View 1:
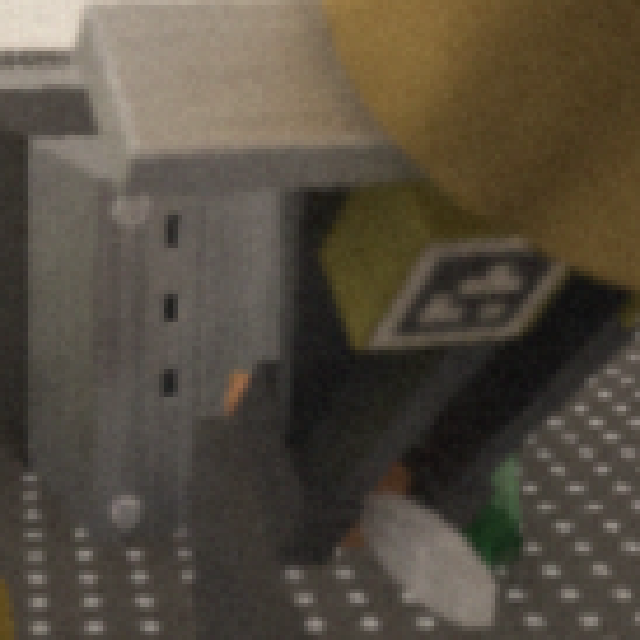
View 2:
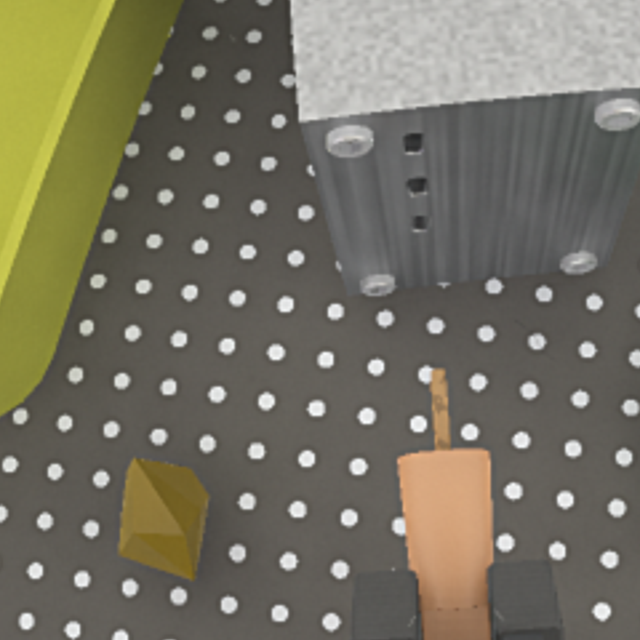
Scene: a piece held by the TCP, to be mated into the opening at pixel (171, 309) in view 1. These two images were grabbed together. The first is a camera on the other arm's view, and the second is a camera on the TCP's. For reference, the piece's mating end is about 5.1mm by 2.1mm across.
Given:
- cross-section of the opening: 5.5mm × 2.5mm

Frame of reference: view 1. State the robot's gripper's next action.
Swing the piece's rear end 2.8 degrees to the right, pivoting on its tip. Move the piece 5 mm toward the top of the picture. Then push it straight in.
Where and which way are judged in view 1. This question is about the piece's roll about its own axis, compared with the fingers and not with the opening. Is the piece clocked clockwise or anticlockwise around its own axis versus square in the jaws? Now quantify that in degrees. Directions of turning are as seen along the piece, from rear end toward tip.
Can't tell exactly from this view: somewhere between 10.0 degrees clockwise and 28.0 degrees anticlockwise. A closer look or another angle would help.
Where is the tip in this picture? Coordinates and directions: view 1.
[234, 386]
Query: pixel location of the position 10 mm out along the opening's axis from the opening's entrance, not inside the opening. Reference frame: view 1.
[195, 326]
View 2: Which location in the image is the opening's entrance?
[417, 186]
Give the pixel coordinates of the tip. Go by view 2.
[437, 373]
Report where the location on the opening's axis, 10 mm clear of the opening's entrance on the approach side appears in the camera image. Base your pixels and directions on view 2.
[425, 253]
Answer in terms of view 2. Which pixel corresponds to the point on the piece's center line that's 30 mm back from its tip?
[453, 595]
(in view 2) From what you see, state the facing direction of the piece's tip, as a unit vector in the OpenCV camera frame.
[-0.08, -0.99, 0.09]
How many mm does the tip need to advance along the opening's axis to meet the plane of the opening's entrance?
26 mm
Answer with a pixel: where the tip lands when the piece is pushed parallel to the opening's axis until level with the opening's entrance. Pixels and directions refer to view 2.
[417, 201]
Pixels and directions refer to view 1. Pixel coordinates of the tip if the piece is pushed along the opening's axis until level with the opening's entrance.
[169, 338]
